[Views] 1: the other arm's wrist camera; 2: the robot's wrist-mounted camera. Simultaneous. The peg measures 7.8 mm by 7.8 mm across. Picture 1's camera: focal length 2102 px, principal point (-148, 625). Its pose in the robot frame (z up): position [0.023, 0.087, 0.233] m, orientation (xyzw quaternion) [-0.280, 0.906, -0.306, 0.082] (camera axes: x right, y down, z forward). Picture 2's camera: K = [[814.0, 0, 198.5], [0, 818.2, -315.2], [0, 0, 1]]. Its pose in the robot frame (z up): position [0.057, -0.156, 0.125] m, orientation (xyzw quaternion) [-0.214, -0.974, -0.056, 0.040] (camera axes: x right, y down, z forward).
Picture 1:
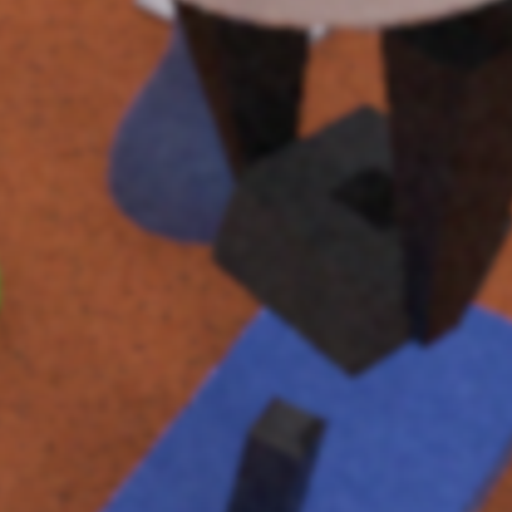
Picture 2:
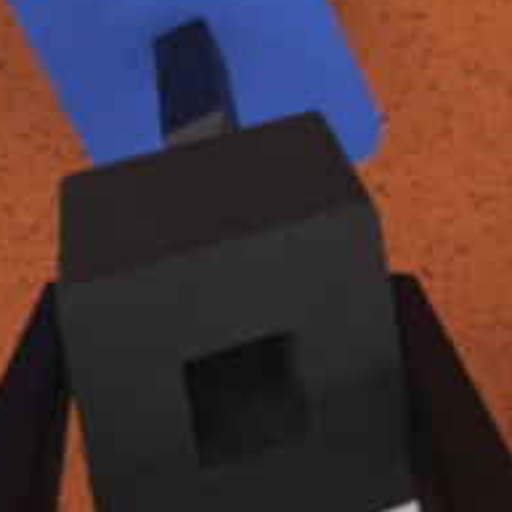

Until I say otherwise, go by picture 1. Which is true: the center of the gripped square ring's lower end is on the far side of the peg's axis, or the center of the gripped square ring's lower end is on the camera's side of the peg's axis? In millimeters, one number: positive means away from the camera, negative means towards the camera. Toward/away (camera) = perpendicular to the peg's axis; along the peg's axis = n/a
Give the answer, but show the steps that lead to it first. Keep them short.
Picture 1: leading end at (343, 278), peg at (290, 417)
Picture 2: leading end at (214, 268), peg at (207, 161)
Let g be the gap along the axis, d the offset away from picture 1's camera, and s the offset to the right in picture 1
s ≈ 1.5 mm
In picture 1 it looks 17.4 mm out along the axis: 0.7 g + 0.72 d = 17.4
In picture 2 it looks 8.1 mm out along the axis: 0.59 g - 0.7 d - 0.41 s = 8.1
Solving: g = 20.2 mm, d = 4.6 mm
Answer: +4.6
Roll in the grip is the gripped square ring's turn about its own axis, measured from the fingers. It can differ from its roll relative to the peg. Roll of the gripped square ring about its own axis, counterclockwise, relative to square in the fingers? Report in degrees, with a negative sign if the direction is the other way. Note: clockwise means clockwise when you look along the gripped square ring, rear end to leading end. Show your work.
Across its leading end, its midline runs from (270, 219) to (418, 339)
Square in the fingers, that would run from (280, 214) to (409, 344)
So it's rolled about 8° counterclockwise
Answer: +8
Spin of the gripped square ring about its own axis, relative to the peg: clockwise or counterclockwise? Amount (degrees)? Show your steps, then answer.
Across its leading end, its midline runs from (270, 219) to (418, 339)
Matched to the peg, that would run from (255, 232) to (433, 325)
So it's rolled about 16° clockwise
Answer: clockwise, 16°
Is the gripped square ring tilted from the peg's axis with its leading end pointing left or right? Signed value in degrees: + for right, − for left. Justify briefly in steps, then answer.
Leading end at (343, 278)
10 mm back along its center line: (369, 216)
If it were straight, that would be at (361, 214)
The difference has a component of 8.0 px right
At about 8.85 px/mm, that's 8.0 / 8.85 = 0.9 mm
Its rear end leans asin(0.9 / 10) = 5° that way, so its leading end points left
Answer: -5
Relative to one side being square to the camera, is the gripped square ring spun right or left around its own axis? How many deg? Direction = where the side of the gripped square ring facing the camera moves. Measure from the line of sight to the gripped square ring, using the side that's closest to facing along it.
left, 26°
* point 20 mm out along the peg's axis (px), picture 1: (322, 302)
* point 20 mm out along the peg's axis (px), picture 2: (232, 311)
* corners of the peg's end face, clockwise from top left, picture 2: (181, 153), (217, 135), (234, 168), (197, 187)
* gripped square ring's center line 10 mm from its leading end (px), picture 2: (238, 365)
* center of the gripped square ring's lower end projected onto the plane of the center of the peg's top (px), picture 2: (192, 124)
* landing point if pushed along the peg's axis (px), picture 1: (309, 395)
